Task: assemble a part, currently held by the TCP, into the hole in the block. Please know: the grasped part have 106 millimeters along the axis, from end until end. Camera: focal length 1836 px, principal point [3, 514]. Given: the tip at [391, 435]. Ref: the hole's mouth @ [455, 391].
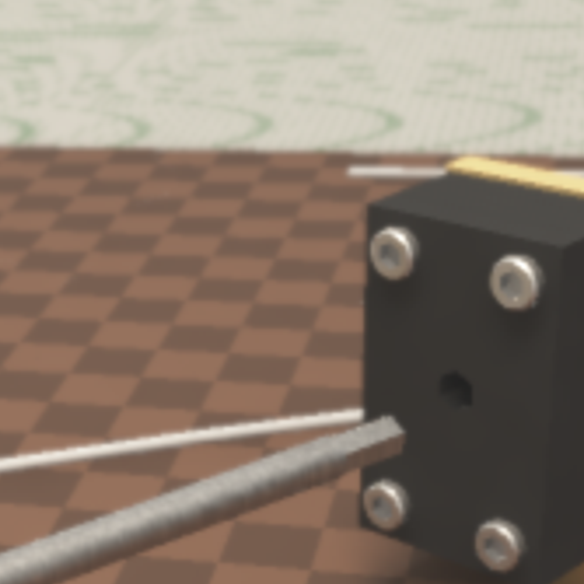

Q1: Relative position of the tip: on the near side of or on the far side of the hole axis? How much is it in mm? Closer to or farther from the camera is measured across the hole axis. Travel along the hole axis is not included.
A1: near side, 1.3 mm

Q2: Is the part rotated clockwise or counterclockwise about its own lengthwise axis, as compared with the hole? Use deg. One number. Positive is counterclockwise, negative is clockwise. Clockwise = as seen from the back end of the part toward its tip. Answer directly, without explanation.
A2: -1.9

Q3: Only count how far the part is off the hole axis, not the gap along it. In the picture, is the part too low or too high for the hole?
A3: It's too low in the picture.

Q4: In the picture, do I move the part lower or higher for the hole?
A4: Move it higher in the picture.

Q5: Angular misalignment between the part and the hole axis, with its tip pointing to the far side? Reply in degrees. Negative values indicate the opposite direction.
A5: -6.6

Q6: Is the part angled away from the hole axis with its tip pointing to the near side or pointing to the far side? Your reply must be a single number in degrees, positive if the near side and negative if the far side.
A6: 6.6

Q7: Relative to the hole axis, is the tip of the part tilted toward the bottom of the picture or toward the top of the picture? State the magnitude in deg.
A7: down, 5.2 degrees

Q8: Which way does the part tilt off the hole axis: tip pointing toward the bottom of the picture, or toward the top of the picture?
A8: down
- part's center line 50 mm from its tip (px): [68, 555]
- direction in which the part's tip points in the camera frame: [0.83, -0.29, 0.47]
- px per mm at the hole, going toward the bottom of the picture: 7.6
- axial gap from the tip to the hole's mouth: 16.0 mm
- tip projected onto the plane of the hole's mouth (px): [467, 396]
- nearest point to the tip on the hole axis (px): [379, 429]
